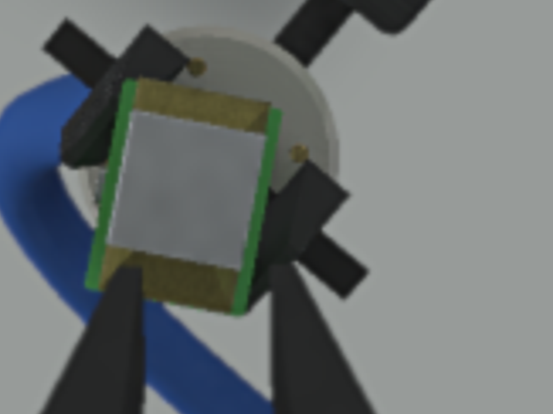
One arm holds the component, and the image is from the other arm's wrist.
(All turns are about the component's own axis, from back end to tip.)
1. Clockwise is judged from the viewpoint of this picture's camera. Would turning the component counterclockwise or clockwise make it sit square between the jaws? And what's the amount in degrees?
Clockwise, 29°
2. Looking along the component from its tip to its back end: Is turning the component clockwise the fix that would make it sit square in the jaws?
Yes
